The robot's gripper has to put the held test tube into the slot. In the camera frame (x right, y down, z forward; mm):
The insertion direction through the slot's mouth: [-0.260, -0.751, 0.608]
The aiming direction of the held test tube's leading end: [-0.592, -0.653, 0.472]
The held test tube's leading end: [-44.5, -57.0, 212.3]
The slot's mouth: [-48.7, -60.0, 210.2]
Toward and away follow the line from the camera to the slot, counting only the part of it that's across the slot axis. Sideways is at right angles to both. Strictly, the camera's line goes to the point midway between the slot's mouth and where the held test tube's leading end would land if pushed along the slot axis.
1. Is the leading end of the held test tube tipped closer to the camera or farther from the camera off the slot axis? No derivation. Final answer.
Closer
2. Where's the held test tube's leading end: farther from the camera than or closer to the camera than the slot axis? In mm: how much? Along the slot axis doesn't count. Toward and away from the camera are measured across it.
3.5 mm farther
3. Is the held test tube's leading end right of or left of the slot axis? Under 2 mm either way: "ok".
Right
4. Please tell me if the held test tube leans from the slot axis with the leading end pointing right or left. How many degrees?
21° left
